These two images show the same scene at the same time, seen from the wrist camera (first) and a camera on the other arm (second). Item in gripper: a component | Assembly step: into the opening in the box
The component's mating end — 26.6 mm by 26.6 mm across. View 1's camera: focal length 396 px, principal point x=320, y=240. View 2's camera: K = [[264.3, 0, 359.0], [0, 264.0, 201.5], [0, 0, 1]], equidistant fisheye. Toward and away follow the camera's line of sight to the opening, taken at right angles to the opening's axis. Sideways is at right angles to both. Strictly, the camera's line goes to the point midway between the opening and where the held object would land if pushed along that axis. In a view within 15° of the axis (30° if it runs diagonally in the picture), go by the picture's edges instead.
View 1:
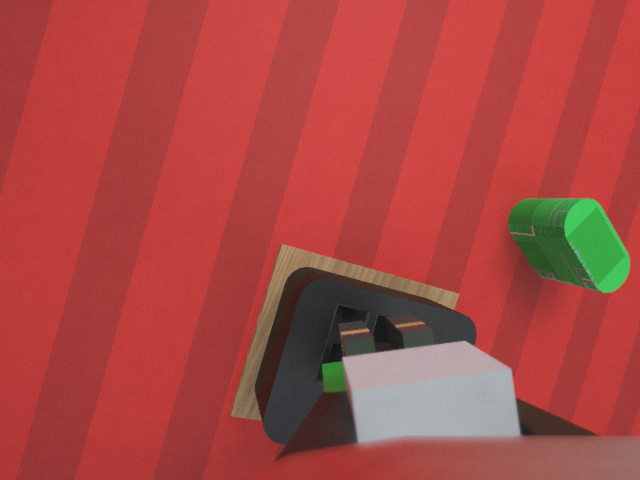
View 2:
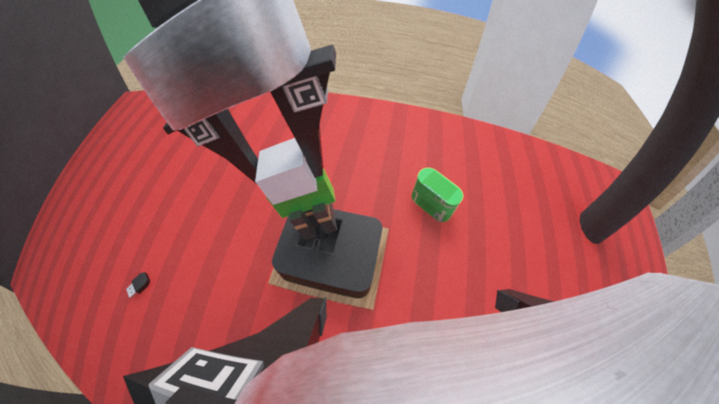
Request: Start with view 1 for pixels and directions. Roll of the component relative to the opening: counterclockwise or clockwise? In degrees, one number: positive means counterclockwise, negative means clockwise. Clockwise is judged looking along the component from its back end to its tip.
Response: 24
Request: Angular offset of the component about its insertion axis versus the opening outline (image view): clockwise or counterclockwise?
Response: counterclockwise
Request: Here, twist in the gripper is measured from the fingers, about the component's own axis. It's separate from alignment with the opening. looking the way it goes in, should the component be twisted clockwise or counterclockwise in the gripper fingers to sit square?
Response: clockwise
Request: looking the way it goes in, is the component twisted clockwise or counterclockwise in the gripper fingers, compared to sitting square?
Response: counterclockwise
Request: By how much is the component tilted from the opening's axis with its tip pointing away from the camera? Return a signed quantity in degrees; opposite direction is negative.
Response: 15
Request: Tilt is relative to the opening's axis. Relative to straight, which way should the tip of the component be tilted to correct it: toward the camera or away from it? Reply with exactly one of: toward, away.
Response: toward
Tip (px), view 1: x=378, y=354
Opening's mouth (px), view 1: x=363, y=351
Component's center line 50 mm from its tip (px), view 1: x=412, y=410
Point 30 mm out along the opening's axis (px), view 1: x=398, y=385
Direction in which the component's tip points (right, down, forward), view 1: [-0.02, 0.02, 1.00]
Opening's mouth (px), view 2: x=319, y=232
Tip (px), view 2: x=319, y=222
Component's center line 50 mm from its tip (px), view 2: x=293, y=180
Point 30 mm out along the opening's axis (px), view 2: x=315, y=214
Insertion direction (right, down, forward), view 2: [-0.03, 0.53, 0.85]
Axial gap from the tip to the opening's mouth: 11.9 mm
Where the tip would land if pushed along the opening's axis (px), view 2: x=320, y=228
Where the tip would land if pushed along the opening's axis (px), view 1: x=365, y=343
